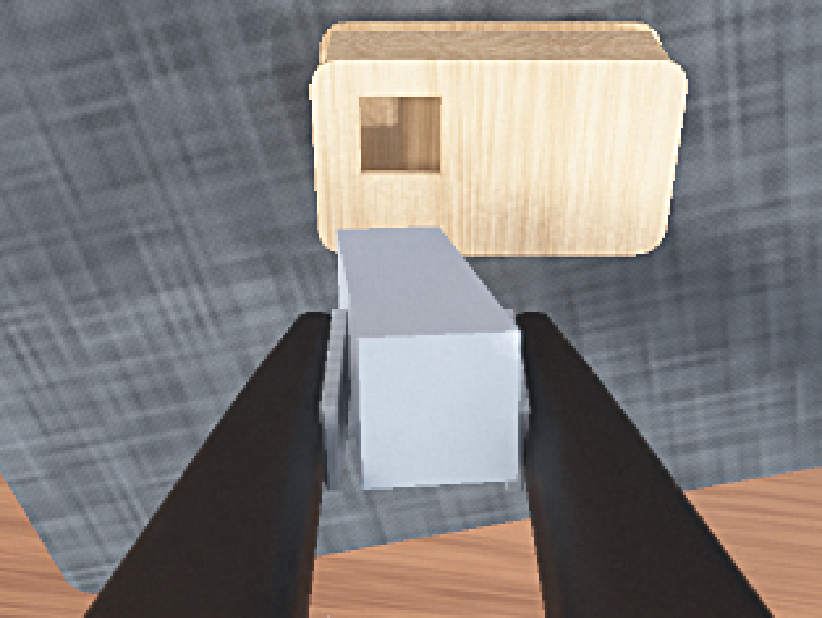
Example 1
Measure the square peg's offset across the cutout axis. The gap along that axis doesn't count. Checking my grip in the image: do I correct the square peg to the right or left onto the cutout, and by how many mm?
Right, 1.2 mm
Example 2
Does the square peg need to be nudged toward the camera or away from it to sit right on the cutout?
Away from it
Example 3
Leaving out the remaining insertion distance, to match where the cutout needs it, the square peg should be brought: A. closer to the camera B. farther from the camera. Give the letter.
B
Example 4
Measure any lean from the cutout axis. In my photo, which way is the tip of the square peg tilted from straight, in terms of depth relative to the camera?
Away from the camera
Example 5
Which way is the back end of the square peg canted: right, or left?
It's canted right.
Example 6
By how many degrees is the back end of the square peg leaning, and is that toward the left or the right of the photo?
5°, toward the right.
